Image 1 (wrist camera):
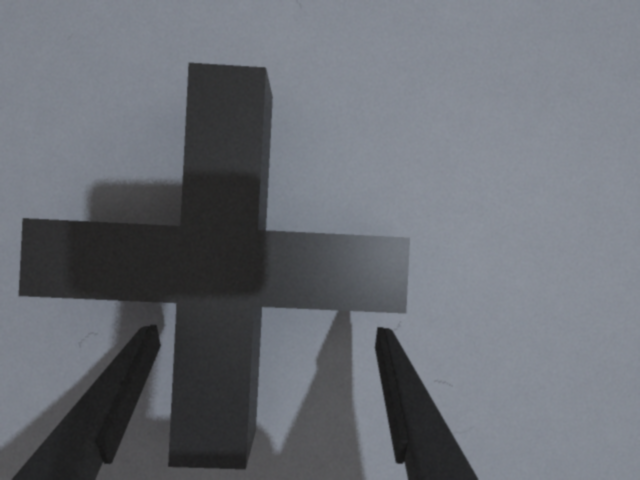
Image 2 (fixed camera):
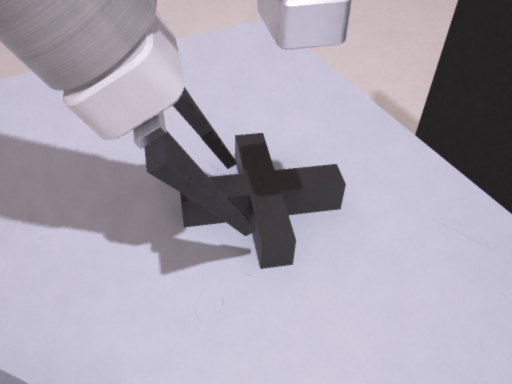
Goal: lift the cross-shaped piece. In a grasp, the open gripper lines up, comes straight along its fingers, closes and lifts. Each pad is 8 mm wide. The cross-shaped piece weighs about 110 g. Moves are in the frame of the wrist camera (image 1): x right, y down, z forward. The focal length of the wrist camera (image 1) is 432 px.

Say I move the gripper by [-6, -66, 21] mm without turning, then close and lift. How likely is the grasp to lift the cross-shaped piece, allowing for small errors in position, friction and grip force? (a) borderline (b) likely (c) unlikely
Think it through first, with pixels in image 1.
Open fingertips: [165, 119] and [350, 124]
Their height above the table: 10 mm
Way in: clear.
The fingers overlap it by 21 mm from their tips.
Width at the pads: 24 mm
Once gripped, the pads press on it head-on.
Weight: about 110 g
Center of mass: [225, 263]
The pads can hold that.
Answer: b

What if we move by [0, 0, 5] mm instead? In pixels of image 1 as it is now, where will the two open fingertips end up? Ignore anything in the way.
[166, 330] and [373, 332]

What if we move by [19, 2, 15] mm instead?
[238, 330] and [429, 332]
